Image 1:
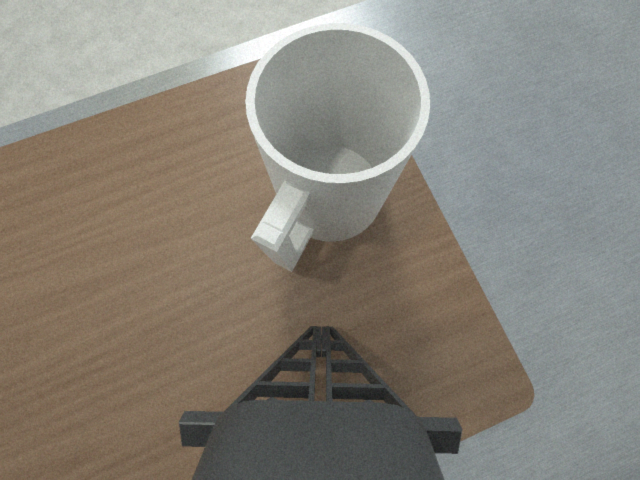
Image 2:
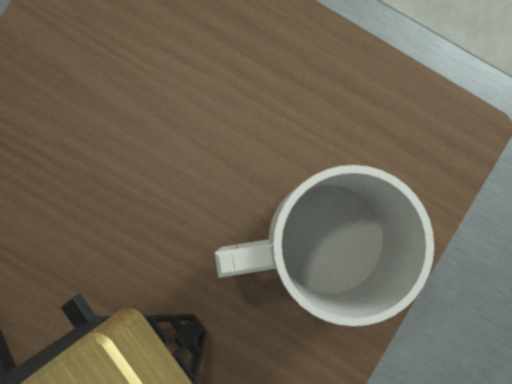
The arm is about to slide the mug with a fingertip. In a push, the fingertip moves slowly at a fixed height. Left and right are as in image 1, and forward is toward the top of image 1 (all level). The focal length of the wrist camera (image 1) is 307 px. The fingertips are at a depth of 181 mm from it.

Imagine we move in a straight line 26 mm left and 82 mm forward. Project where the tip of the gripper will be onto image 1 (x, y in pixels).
(282, 199)

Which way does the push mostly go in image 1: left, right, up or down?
up

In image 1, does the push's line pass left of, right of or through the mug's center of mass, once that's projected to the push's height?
Left of it

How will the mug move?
It slides, and turns clockwise by about 35° (seen from above).

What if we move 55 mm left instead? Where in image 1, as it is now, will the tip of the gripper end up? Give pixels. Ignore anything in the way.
(229, 329)

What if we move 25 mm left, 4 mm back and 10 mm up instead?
(276, 337)

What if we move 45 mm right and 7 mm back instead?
(398, 342)

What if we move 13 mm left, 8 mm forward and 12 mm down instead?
(300, 315)
